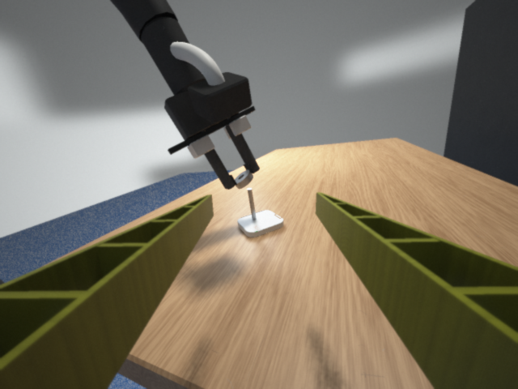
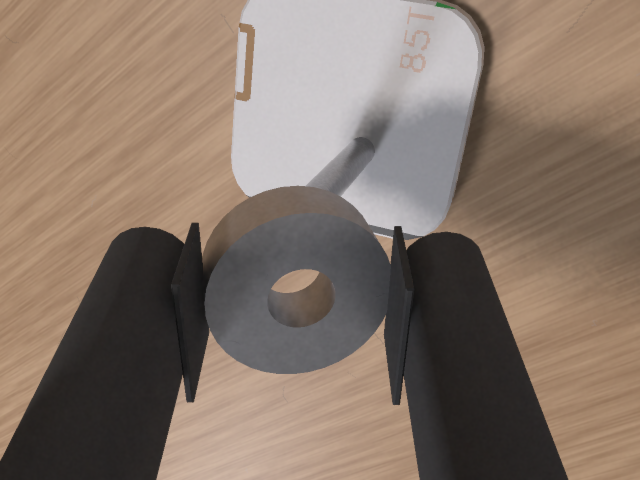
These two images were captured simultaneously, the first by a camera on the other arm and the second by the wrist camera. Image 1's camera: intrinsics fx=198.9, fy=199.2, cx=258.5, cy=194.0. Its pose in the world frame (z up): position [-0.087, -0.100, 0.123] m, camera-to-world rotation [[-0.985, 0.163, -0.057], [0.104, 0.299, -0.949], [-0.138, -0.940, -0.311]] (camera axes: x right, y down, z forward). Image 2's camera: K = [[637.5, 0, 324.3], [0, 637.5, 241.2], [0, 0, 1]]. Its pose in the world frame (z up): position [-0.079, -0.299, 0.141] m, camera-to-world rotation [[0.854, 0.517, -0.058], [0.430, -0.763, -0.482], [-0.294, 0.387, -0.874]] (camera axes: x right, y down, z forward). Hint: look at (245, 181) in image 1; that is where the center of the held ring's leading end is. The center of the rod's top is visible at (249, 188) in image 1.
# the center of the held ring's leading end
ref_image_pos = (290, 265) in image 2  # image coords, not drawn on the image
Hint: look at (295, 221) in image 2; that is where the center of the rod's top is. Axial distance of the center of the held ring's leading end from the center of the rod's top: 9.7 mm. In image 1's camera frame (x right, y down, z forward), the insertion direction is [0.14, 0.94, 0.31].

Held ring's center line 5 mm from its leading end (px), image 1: (243, 179)
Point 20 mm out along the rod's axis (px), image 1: (247, 173)
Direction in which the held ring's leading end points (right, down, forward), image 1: [0.58, 0.69, 0.43]
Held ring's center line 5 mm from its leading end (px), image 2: (296, 283)
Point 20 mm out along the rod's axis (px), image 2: (245, 275)
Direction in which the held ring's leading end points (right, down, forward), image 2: [-0.22, -0.48, 0.85]
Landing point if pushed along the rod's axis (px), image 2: (310, 240)
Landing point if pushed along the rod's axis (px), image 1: (246, 189)

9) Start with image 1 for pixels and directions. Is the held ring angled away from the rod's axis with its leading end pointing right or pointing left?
Right

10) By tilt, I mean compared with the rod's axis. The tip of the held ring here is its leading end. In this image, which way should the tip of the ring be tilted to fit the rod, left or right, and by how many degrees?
Left, 29 degrees

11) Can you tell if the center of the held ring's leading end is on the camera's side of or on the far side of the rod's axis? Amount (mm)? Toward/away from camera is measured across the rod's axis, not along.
1.6 mm to the far side

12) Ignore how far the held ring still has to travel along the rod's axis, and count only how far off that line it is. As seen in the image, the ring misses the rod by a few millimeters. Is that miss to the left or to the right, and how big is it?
To the left, 3.6 mm

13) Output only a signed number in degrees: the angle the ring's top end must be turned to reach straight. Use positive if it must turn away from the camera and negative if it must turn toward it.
10

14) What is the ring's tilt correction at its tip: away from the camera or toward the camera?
The tip needs 10° toward the camera.

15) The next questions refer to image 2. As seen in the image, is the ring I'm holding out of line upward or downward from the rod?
downward

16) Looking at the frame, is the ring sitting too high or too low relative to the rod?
Too low
